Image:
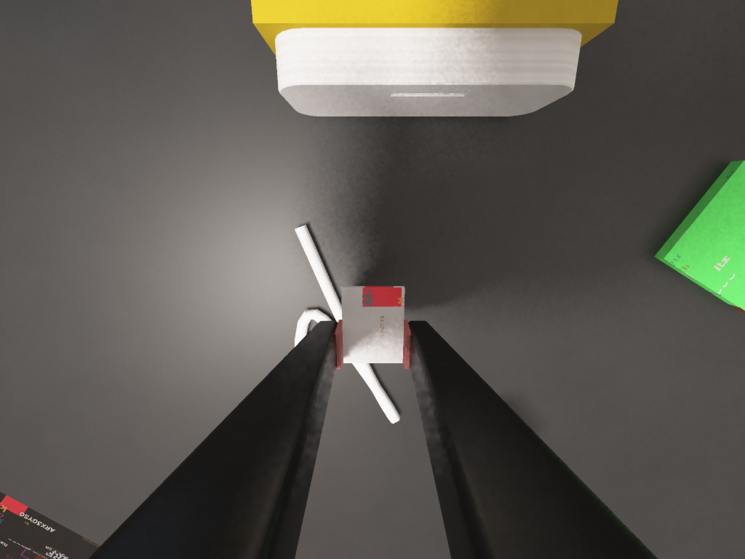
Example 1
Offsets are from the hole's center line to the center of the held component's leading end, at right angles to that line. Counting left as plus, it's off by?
18 mm
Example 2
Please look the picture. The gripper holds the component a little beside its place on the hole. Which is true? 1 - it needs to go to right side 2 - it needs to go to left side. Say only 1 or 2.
1
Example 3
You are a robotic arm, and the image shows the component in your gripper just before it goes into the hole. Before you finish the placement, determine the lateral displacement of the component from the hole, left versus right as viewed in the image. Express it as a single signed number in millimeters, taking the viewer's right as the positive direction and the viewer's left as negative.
-18 mm
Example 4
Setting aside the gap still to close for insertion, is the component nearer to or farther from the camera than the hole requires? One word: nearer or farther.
nearer
